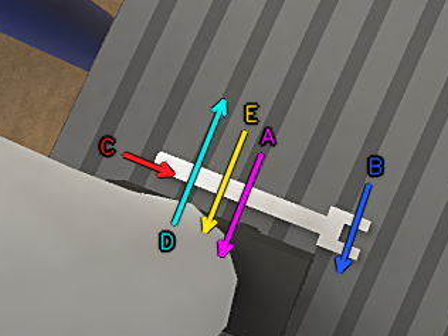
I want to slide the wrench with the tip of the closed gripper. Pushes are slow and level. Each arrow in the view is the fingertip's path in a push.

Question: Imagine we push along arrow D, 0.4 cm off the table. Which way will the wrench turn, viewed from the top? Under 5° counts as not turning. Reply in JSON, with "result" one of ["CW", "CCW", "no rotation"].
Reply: {"result": "CW"}
